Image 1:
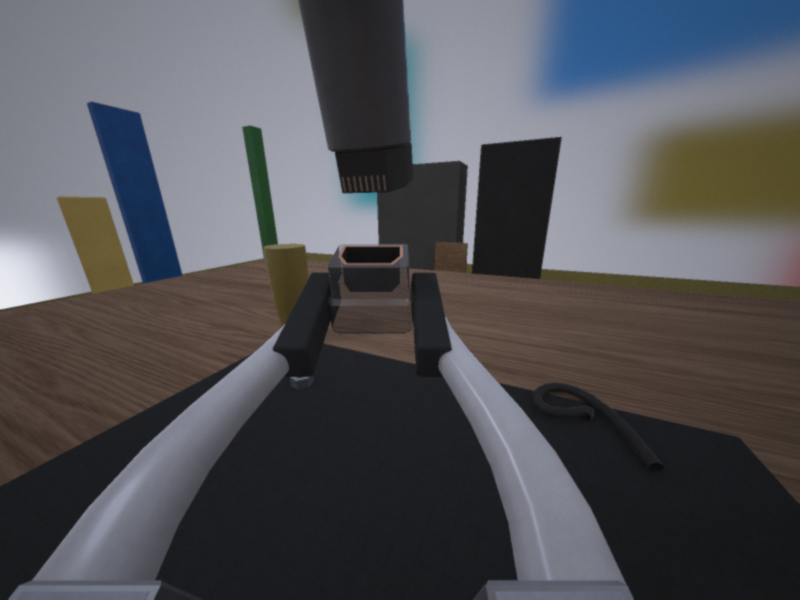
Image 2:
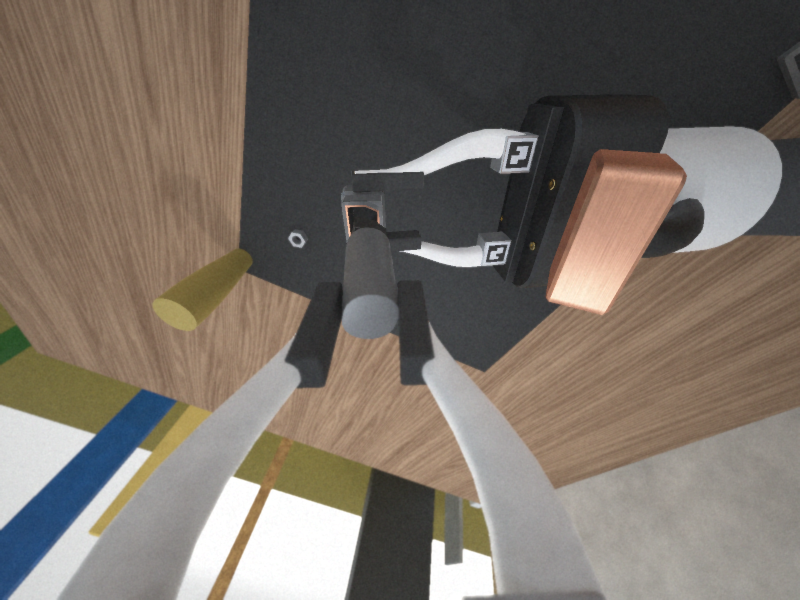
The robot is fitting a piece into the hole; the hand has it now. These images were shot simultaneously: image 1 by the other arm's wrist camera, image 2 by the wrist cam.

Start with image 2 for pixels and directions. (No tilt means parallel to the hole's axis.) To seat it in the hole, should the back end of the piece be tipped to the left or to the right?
left

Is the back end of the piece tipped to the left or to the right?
right

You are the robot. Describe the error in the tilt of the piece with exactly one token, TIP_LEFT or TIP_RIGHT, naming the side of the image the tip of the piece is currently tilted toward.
TIP_LEFT

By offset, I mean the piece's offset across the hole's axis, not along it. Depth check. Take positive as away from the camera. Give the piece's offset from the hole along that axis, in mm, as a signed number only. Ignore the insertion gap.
-2.8

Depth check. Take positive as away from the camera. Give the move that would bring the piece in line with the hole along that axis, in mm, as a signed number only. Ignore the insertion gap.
+2.8

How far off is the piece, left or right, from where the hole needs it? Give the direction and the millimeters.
2.3 mm right

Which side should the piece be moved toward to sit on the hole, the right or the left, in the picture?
left

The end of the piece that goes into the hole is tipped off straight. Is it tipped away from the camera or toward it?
toward

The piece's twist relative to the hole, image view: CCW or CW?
CW

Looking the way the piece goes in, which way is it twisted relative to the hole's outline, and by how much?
Clockwise, 16°
